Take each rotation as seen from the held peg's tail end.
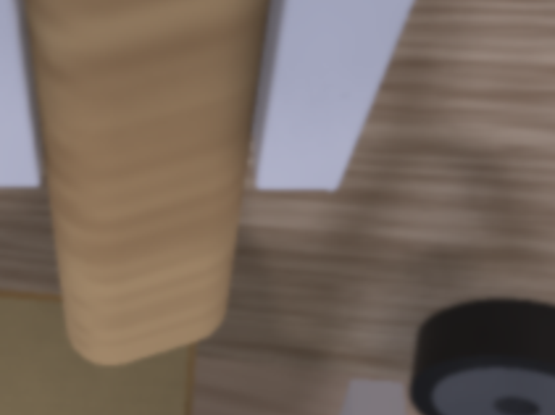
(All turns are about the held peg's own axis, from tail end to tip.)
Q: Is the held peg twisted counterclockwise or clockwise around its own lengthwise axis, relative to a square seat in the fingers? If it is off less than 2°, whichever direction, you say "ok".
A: Counterclockwise
